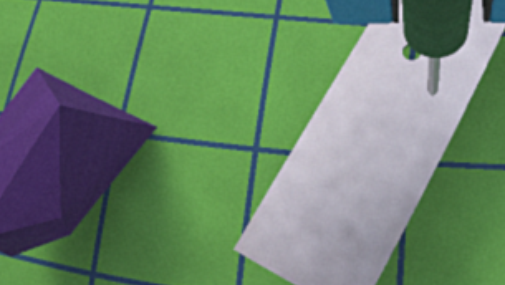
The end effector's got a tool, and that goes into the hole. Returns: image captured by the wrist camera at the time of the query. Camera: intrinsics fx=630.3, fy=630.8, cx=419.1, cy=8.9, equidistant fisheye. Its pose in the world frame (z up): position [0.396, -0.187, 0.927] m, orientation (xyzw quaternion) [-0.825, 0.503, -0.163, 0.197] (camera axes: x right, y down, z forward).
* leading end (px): (432,95)
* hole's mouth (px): (411,52)
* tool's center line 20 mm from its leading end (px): (434,52)
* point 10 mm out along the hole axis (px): (414,32)
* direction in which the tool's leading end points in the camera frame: [0.00, 0.52, 0.86]
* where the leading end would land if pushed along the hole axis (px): (428,111)
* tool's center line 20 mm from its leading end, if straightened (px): (442,55)
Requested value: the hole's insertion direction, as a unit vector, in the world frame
[0.00, 0.00, -1.00]
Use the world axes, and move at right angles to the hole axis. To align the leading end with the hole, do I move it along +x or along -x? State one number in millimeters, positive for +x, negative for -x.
11.5
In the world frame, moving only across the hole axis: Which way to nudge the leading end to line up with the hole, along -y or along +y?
+y
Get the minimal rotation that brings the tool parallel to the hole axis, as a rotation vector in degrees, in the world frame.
[4, 0, 0]
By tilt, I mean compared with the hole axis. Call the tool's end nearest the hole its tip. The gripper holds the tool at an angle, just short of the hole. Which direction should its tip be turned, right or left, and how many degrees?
Left, 4 degrees
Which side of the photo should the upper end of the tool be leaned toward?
The right.
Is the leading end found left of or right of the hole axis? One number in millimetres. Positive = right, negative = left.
6.3
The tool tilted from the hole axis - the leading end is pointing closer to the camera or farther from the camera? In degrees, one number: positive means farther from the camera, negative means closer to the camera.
-1
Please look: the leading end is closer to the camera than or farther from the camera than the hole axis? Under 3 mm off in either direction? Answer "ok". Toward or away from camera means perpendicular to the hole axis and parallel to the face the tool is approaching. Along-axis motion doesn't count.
closer
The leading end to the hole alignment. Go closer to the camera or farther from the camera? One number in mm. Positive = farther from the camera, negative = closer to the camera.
13.9
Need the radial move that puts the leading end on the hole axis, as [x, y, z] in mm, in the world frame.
[11.5, 10.0, 0.0]
